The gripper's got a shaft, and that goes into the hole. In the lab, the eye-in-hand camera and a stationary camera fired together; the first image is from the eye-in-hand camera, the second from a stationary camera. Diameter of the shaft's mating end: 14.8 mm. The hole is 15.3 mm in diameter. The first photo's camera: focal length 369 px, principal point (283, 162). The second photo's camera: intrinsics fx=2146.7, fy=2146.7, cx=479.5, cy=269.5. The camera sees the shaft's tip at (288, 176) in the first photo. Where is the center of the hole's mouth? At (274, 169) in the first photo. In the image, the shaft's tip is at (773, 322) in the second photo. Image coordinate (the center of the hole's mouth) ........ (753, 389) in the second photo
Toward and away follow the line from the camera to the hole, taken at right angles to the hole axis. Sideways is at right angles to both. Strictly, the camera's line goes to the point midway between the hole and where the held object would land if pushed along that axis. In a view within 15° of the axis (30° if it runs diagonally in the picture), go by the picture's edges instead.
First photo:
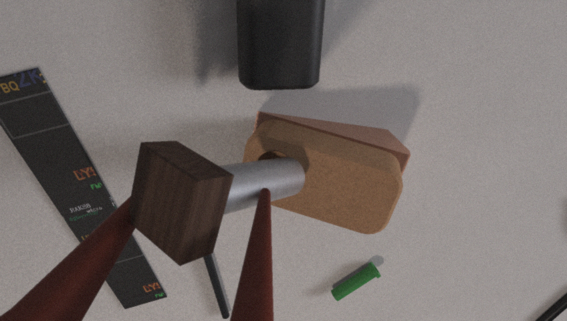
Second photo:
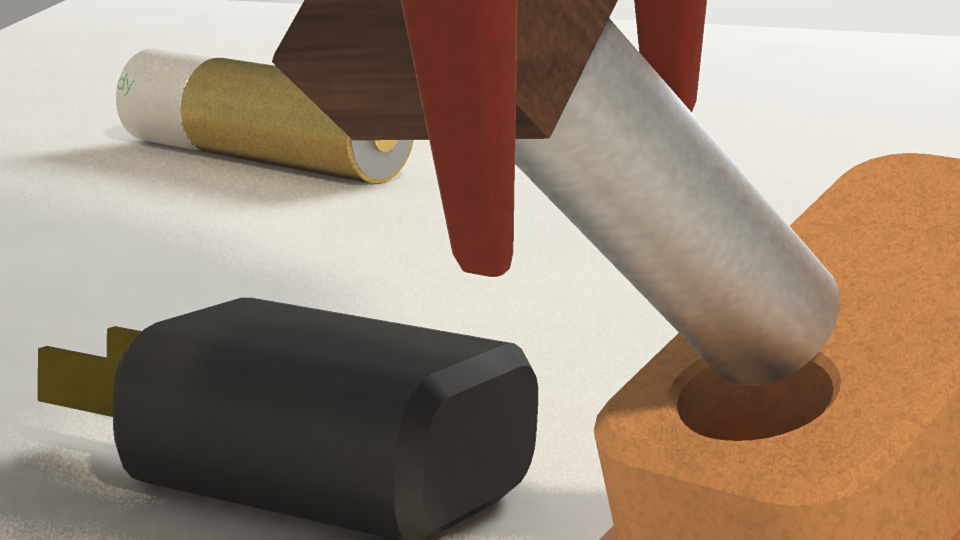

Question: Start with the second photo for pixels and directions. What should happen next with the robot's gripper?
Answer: Swing the shaft's back end 24° right and 16° away from the camera, pivoting on its leading end. Move the shaft 2.9 mm left and 5.8 mm towards the camera. Then slide it straight in.

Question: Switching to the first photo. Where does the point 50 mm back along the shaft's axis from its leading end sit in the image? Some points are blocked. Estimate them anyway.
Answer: (184, 197)

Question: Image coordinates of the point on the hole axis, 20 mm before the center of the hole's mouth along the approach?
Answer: (260, 194)

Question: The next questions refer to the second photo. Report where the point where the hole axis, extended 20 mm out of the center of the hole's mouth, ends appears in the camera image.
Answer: (723, 212)

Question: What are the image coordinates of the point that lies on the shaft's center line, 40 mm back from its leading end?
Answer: (547, 76)

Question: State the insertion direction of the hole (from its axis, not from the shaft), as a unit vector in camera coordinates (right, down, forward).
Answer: [0.20, 0.85, 0.49]

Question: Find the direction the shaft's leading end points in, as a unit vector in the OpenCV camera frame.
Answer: [0.58, 0.55, 0.60]

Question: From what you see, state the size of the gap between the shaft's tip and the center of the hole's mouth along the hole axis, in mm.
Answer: 3.7 mm

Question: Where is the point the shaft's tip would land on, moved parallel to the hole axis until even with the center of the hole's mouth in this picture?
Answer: (778, 353)

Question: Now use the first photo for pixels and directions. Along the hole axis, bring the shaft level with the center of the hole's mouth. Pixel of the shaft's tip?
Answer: (290, 172)
